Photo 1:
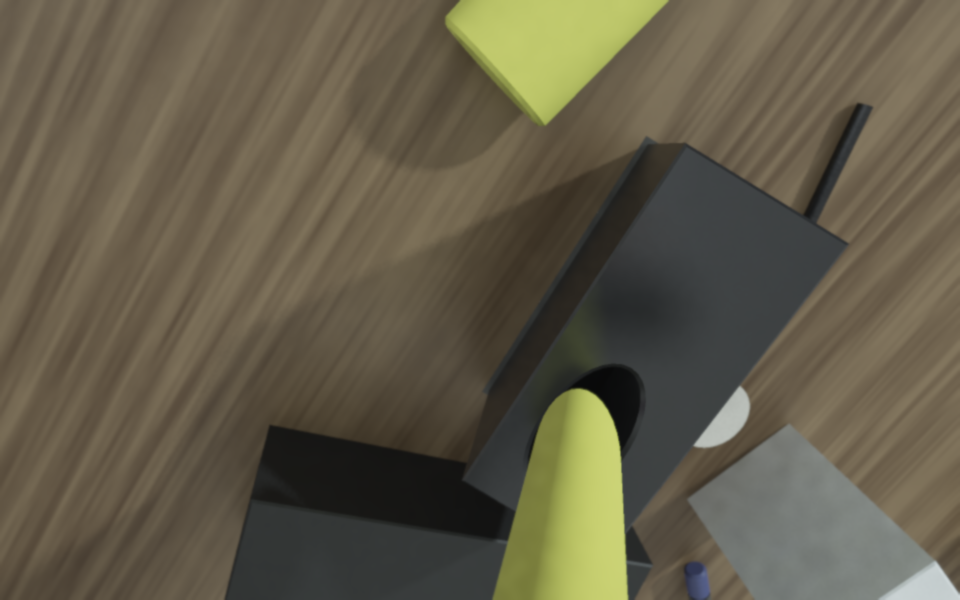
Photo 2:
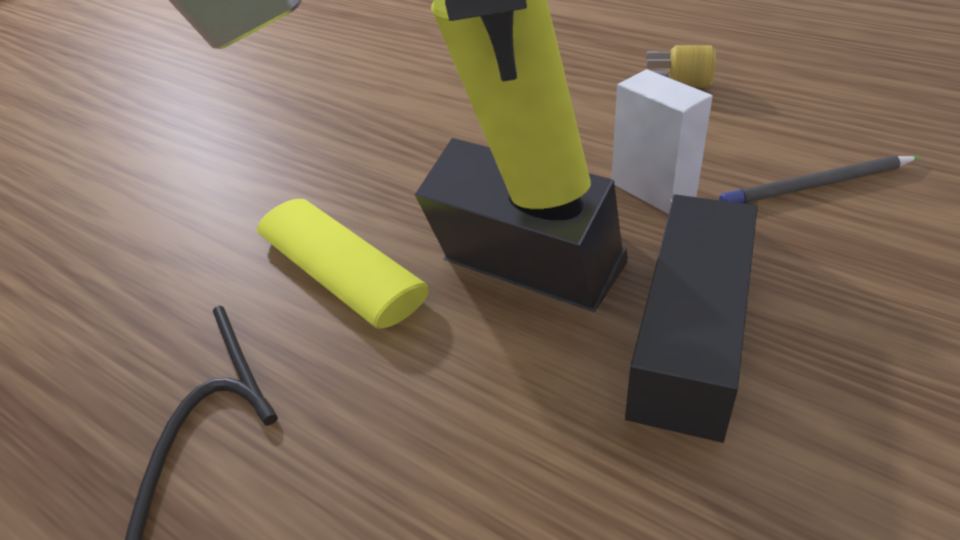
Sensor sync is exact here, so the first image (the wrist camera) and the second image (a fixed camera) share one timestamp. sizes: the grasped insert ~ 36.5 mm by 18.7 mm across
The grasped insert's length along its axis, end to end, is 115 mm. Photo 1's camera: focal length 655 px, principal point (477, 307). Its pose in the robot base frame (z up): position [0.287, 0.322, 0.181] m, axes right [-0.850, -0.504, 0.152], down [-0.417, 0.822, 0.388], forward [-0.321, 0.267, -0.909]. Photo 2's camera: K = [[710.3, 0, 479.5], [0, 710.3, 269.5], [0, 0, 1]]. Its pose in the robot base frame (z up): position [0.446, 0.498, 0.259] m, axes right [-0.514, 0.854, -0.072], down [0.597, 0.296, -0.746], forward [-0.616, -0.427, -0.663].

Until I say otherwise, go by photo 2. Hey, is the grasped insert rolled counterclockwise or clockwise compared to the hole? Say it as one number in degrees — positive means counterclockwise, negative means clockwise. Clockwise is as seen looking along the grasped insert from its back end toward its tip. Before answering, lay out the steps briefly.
Across its tip, its midline runs from (515, 198) to (587, 184)
Matched to the hole, that would run from (518, 182) to (584, 200)
So it's rolled about 30° counterclockwise
So: +30

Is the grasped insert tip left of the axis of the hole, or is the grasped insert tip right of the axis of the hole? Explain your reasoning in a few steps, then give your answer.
Tip at (551, 191), hole at (544, 200)
Gap along the axis ≈ 7.7 mm
Pushed straight in, it lands at (553, 201)
Its miss has a component of 8.0 px right
Scale that way ≈ 2.17 px/mm
Offset = 8.0 / 2.17 = 3.7 mm
So: Right

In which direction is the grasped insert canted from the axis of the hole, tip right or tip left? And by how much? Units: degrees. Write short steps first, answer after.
Tip at (551, 191)
50 mm back along its center line: (527, 121)
If it were straight, that would be at (532, 114)
The difference has a component of 5.9 px left
At about 2.55 px/mm, that's 5.9 / 2.55 = 2.3 mm
Its back end leans asin(2.3 / 50) = 3° that way, so its tip points right
So: Right, 3°

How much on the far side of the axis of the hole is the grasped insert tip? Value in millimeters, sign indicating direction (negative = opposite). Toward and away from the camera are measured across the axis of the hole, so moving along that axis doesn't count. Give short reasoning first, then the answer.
Photo 2: tip at (551, 191), hole at (544, 200)
Photo 1: tip at (576, 468), hole at (582, 436)
Let g be the gap along the axis, d the offset away from photo 2's camera, and s the offset to the right in photo 2
s ≈ 3.7 mm
In photo 2 it looks 3.3 mm out along the axis: 0.62 g + 0.79 d - 0.01 s = 3.3
In photo 1 it looks -1.8 mm across the axis (right is positive): 1.0 d + 0.01 s = -1.8
Solving: g = 7.7 mm, d = -1.8 mm
So: -1.8

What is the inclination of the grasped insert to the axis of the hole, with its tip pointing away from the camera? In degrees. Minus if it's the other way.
+3
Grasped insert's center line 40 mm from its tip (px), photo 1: (564, 578)
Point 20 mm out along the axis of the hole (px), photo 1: (585, 480)
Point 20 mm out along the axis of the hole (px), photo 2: (537, 173)
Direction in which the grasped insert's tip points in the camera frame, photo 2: [0.27, 0.46, 0.85]
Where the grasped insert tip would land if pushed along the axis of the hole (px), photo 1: (575, 452)
